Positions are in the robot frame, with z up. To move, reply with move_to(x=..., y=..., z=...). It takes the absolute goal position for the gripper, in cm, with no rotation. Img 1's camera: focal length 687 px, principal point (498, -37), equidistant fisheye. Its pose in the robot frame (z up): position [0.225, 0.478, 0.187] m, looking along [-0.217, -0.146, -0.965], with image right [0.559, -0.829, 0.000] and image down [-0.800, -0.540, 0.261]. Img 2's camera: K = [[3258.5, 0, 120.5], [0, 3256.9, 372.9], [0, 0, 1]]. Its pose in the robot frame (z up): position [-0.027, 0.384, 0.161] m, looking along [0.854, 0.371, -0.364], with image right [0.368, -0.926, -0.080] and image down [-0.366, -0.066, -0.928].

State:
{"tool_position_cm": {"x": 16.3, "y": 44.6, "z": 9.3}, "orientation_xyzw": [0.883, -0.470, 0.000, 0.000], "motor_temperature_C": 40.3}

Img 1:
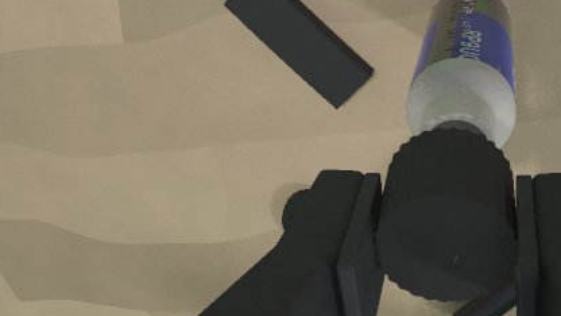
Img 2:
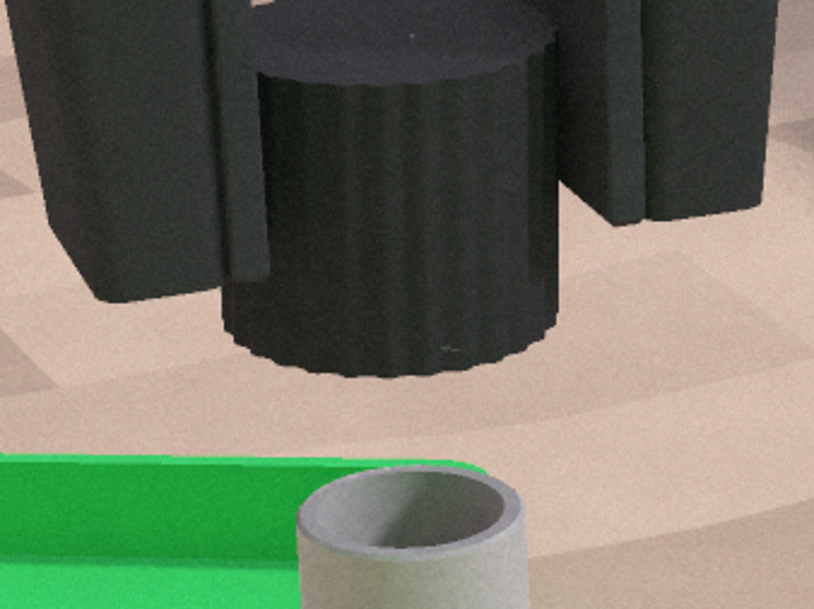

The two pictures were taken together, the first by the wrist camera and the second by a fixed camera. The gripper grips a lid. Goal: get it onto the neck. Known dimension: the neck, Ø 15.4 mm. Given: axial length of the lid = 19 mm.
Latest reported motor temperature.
40.3 C
